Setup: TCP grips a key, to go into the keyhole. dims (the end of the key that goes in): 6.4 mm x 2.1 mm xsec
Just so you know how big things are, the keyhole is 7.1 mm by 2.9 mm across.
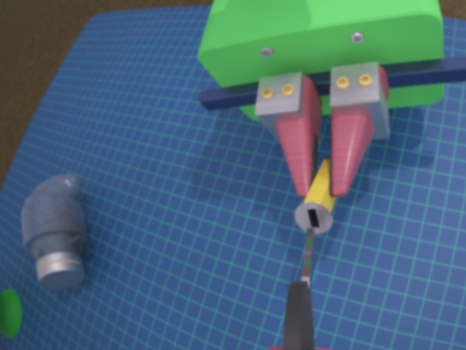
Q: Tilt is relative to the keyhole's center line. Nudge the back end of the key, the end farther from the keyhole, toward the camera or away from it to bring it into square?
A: Away from it
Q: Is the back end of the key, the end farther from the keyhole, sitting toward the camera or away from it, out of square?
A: Toward the camera
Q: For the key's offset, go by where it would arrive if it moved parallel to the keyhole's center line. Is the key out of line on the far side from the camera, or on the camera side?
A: On the far side from the camera, 3.3 mm.
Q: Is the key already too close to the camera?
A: No
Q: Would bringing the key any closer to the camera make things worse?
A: No
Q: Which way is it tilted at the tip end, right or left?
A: left
